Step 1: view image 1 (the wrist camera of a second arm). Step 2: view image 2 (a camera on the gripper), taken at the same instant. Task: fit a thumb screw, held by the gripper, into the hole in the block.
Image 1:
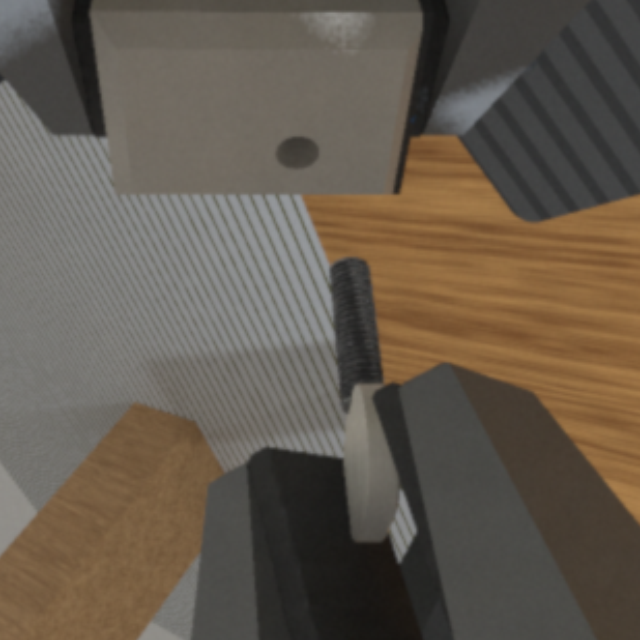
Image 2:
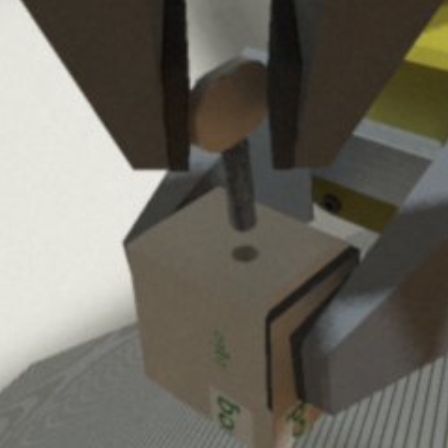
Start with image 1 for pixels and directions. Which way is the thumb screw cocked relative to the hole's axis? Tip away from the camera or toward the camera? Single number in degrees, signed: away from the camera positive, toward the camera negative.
-5

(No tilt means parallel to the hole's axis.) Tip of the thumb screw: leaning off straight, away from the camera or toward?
Toward

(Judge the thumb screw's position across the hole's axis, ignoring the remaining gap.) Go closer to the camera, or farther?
Closer.

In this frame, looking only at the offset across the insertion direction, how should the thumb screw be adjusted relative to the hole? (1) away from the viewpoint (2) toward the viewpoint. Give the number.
2
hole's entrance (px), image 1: (297, 153)
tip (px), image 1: (349, 267)
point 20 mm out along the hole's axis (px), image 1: (309, 311)
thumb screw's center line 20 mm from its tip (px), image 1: (370, 469)
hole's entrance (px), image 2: (245, 253)
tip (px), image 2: (243, 224)
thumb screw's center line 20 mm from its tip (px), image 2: (229, 100)
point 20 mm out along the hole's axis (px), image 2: (240, 141)
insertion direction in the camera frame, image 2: [0.06, 0.84, 0.54]
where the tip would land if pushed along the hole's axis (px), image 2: (245, 282)
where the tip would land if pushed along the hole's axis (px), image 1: (339, 191)

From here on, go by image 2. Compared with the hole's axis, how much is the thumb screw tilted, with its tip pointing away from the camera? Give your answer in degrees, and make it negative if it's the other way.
4

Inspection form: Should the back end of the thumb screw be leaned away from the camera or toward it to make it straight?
The back end should be leaned 4° away from the camera.

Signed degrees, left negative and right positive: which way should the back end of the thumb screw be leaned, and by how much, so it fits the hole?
+3°

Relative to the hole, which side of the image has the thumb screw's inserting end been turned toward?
Right

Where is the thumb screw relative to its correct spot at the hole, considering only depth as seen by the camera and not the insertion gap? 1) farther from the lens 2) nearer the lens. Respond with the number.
2
